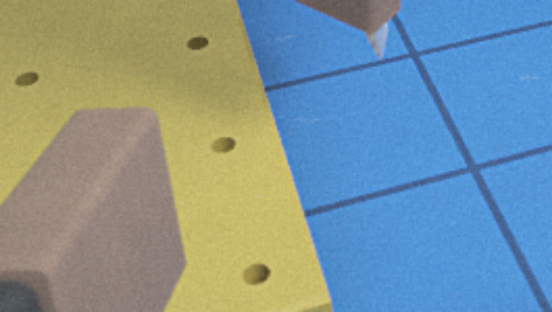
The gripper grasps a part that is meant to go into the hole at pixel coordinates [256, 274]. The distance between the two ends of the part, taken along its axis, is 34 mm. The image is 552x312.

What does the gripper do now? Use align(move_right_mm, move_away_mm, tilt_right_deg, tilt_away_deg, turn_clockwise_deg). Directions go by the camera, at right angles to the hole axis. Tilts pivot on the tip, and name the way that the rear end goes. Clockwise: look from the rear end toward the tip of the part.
align(-24.9, -27.6, 2, -3, 0)
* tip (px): [380, 59]
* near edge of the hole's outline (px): [256, 284]
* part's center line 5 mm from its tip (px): [377, 35]
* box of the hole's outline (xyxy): [242, 263, 270, 284]
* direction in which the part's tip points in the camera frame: [0.04, 0.85, 0.53]
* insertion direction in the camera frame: [-0.01, 0.83, 0.56]
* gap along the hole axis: 18.9 mm
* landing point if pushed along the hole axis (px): [386, 139]
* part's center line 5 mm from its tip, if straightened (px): [378, 36]
